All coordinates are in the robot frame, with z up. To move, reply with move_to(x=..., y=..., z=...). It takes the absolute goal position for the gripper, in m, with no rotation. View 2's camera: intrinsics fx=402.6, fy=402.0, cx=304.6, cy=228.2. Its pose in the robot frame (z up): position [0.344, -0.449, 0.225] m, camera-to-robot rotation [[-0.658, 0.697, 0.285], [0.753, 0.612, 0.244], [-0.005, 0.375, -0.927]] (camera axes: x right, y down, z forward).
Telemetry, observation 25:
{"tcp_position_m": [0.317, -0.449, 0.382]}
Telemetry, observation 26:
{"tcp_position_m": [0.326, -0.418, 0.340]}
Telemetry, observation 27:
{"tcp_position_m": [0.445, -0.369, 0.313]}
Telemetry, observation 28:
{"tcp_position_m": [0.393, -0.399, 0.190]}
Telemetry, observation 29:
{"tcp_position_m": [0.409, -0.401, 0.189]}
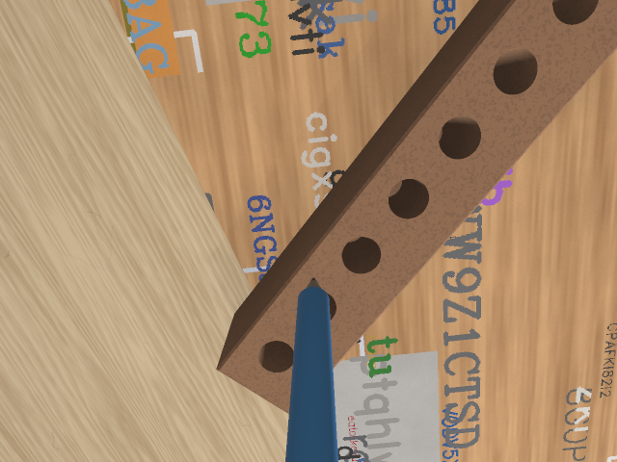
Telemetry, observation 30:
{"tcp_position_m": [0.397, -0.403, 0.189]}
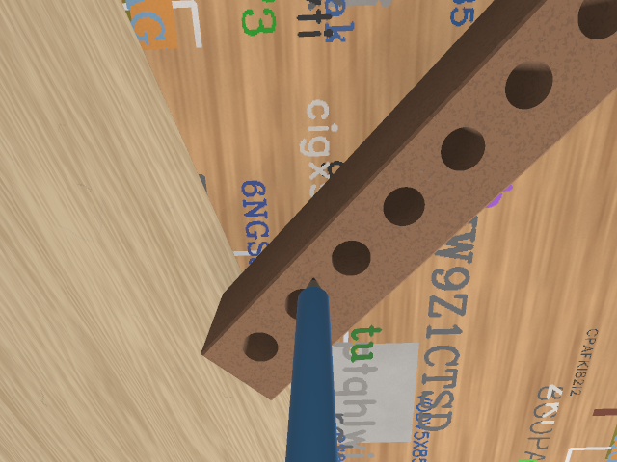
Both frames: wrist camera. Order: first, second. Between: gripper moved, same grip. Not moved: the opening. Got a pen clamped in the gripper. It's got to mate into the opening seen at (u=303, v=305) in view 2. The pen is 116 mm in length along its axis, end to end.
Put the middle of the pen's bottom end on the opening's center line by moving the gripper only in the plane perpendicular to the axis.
move_to(x=0.410, y=-0.397, z=0.189)
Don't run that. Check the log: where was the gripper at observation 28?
[0.393, -0.399, 0.190]
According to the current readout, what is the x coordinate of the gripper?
0.397 m
